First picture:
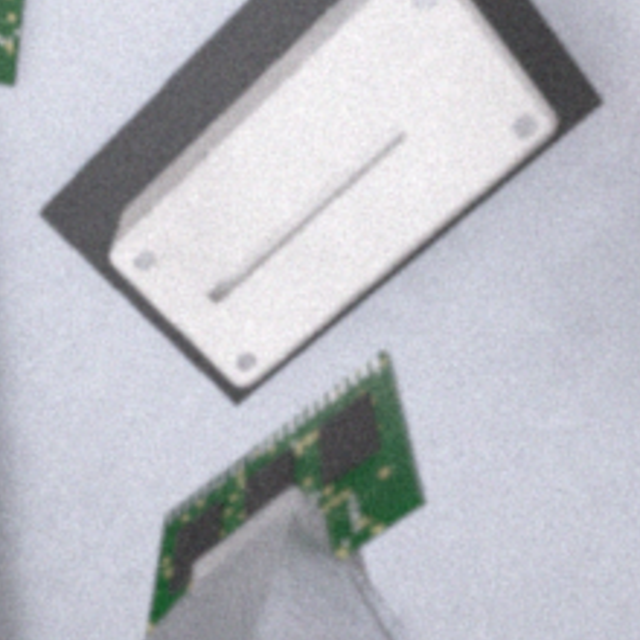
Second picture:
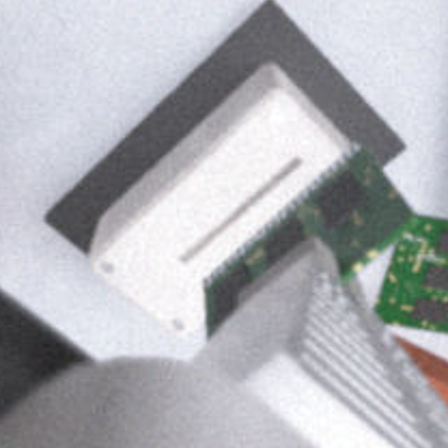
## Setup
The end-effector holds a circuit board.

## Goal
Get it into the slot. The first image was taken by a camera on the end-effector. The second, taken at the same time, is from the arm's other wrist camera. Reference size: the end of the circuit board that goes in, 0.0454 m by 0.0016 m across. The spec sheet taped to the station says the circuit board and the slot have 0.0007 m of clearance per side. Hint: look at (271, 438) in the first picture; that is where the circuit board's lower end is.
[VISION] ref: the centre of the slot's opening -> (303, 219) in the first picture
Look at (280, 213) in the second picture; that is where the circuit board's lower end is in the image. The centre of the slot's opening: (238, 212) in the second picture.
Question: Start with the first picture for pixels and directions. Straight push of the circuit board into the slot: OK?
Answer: No. Swing the circuit board's tail end 3° to the right and 2° nearer to the camera, pivoting on its leading end. Shift the circuit board 12.1 mm to the right and 20.0 mm nearer to the camera. Then slide it straight in.
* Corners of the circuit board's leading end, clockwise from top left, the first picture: (166, 512), (382, 349), (389, 356), (172, 518)
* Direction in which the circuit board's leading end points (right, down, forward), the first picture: [0.06, -0.52, 0.85]
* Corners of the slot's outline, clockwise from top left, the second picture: (176, 259), (296, 155), (303, 162), (184, 266)
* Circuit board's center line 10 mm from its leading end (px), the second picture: (287, 234)
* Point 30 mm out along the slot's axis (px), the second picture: (242, 267)
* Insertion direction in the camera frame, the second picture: [-0.04, -0.43, 0.90]
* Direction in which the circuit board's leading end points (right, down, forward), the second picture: [-0.09, -0.39, 0.92]
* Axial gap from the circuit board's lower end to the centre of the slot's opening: 45.0 mm
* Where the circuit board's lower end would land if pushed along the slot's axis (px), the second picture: (266, 138)
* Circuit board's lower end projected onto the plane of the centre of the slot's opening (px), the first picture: (259, 329)
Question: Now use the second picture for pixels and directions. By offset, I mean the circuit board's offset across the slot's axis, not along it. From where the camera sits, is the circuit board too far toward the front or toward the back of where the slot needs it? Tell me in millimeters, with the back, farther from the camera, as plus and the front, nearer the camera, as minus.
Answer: -21.1 mm
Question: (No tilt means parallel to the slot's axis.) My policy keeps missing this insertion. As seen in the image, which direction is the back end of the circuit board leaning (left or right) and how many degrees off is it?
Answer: Right, 3 degrees
